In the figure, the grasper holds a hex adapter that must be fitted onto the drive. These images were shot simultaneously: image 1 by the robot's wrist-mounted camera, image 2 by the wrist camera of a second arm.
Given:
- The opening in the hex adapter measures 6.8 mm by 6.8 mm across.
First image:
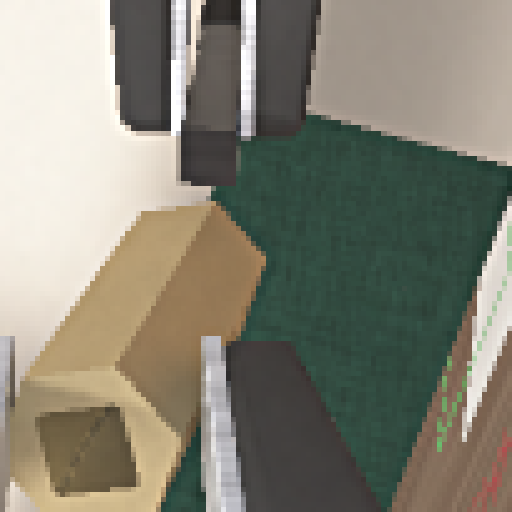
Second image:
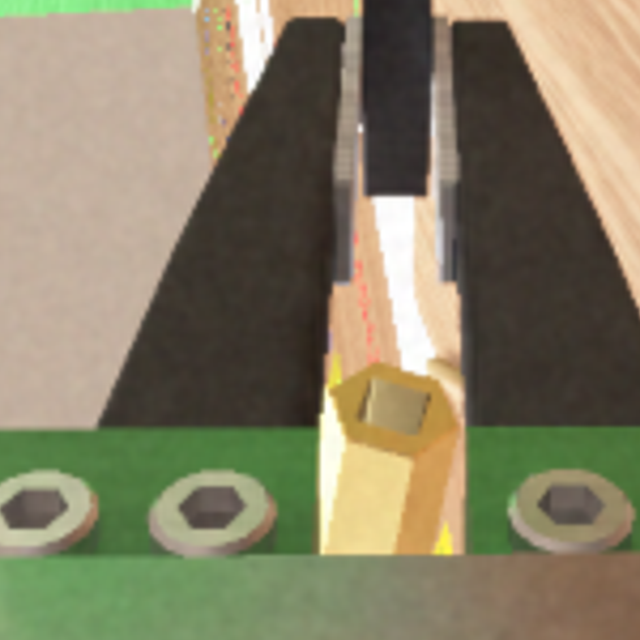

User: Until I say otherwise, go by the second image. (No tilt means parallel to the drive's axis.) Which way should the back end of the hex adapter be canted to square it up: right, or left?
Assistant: It should be canted right.
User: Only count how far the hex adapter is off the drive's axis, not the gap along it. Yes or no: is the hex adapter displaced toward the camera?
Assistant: No
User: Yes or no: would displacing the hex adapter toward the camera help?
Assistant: Yes
